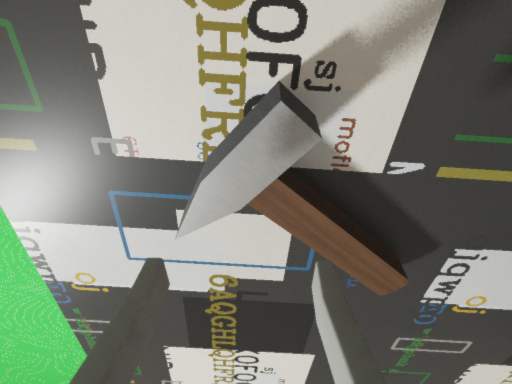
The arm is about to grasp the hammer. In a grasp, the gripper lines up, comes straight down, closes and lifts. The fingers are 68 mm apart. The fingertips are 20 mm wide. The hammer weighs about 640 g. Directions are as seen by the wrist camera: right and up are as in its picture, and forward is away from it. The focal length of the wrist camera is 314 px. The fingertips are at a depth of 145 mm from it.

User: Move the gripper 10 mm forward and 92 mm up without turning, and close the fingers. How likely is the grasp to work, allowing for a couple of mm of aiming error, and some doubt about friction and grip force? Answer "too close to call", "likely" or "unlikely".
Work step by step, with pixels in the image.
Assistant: Open fingertips: (172, 82) and (309, 83)
Their height above the table: 16 mm
Way in: clear.
The fingers overlap it by 13 mm from their tips.
They meet a corner or a slope.
That's too steep for friction to hold.
Answer: unlikely

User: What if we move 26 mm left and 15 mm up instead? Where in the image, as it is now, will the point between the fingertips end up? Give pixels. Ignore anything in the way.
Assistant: (182, 241)

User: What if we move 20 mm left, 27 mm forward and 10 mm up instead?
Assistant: (205, 243)

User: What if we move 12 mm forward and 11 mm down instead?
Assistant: (241, 288)

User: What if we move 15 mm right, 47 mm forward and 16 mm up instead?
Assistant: (268, 227)
